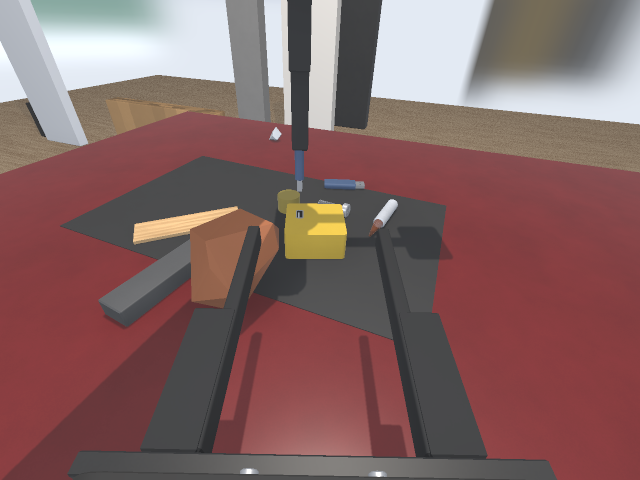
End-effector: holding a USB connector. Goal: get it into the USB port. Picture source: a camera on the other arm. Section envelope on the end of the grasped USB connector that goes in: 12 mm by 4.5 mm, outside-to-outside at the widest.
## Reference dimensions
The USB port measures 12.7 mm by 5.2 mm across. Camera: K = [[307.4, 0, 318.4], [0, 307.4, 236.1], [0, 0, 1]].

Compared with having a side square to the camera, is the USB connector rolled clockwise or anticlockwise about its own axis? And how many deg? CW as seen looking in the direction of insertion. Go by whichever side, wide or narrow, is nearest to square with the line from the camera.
Hard to tell from this view: somewhere between 11 degrees clockwise and 25 degrees anticlockwise. I'd look again from closer, or from another side.

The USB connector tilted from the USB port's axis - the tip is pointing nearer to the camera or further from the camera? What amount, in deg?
0 degrees

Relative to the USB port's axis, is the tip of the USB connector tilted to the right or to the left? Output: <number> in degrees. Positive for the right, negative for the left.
0

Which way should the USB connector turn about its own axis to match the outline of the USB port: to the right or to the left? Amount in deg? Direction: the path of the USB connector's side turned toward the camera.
Unclear from this view: probably between 18 degrees left and 18 degrees right. I'd look again from closer, or from another side.
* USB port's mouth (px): (299, 214)
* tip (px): (299, 188)
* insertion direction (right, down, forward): [-0.03, 0.81, 0.58]
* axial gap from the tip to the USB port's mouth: 27.0 mm
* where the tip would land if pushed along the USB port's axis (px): (299, 214)
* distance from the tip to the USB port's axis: 0.1 mm
